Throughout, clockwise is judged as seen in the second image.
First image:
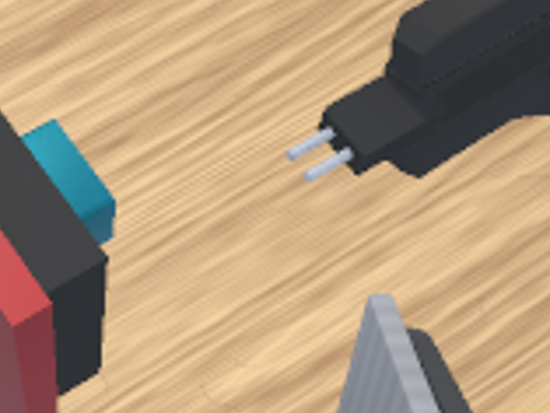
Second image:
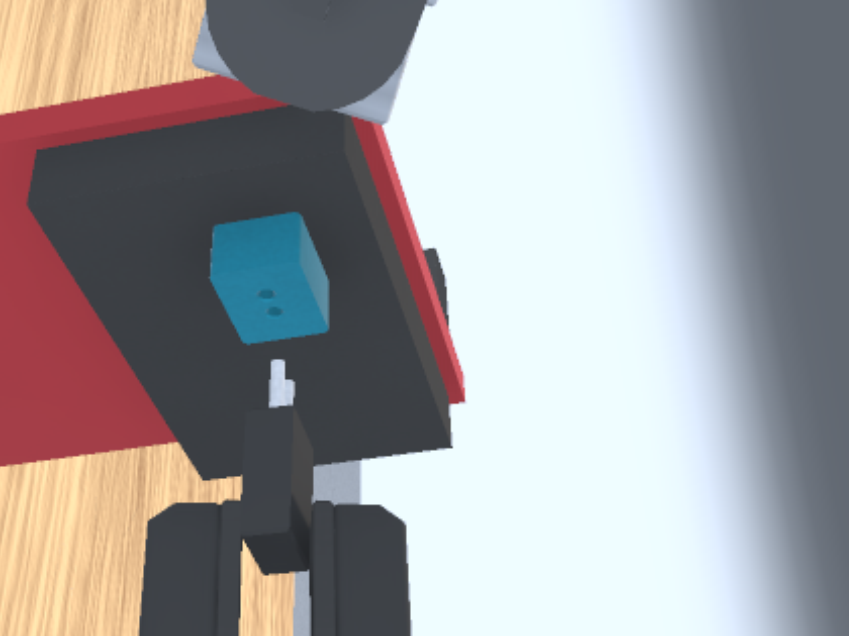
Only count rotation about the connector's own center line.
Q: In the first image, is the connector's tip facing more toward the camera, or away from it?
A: Toward
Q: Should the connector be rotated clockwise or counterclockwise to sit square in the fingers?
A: Clockwise
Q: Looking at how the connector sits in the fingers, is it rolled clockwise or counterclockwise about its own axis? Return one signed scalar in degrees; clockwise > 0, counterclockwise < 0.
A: -15
